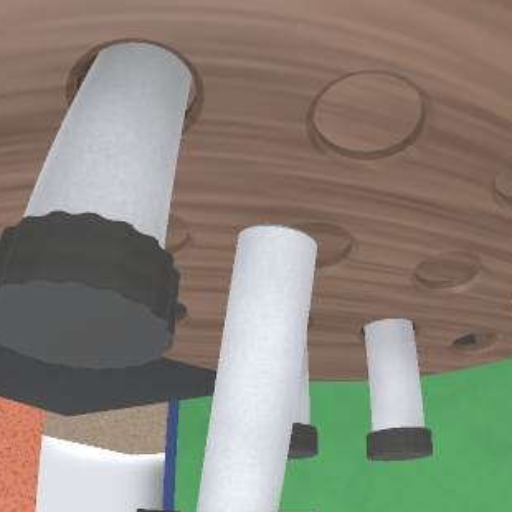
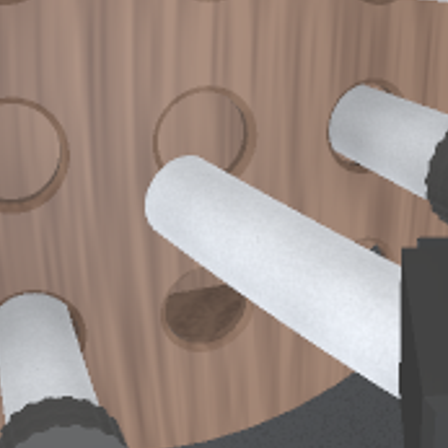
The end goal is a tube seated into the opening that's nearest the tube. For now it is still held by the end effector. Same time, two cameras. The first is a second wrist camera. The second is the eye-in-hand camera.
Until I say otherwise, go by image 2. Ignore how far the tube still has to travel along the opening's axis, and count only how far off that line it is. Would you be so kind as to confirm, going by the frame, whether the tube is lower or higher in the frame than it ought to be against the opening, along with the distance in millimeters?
Lower, 11 mm
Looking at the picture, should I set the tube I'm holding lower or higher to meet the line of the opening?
higher
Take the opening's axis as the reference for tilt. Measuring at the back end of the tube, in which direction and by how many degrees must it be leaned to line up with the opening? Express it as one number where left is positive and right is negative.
+17°
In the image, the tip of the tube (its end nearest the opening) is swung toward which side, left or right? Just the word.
left
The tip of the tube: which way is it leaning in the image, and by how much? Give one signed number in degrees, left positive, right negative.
17°
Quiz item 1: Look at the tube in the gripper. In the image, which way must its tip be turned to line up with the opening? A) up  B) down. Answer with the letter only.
B
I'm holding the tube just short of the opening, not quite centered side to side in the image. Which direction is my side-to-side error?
Leftward.
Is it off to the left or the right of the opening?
left
